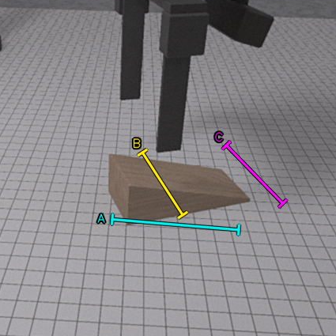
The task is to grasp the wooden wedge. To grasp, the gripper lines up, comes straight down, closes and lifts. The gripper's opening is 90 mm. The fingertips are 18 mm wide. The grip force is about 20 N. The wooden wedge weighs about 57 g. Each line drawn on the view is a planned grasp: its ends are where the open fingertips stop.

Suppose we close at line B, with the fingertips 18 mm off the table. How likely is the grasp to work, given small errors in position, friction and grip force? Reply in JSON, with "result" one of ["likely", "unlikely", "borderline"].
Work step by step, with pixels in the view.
Open fingertips: [142, 152] and [182, 215]
Way in: clear.
The fingers overlap it by 10 mm from their tips.
Width at the pads: 46 mm
Once gripped, the pads press on it head-on.
Weight: about 57 g
Center of mass: [162, 187], 2 mm horizontally from the middle of where it's gripped
The pads can hold that.
Answer: {"result": "likely"}
